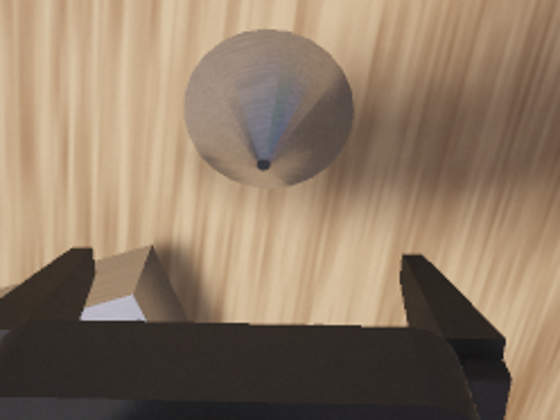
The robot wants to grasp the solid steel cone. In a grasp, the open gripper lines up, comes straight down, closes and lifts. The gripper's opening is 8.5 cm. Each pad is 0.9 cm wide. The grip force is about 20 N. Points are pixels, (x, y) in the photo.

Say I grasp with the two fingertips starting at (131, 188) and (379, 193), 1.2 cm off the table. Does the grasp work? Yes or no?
No
